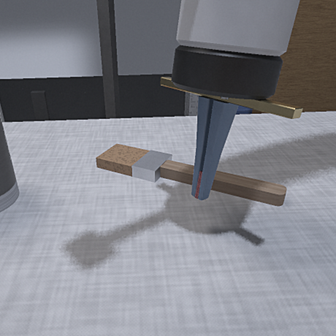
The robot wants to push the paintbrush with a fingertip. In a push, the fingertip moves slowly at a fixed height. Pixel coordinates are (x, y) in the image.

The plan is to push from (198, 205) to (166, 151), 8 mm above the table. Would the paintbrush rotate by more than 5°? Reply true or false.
true
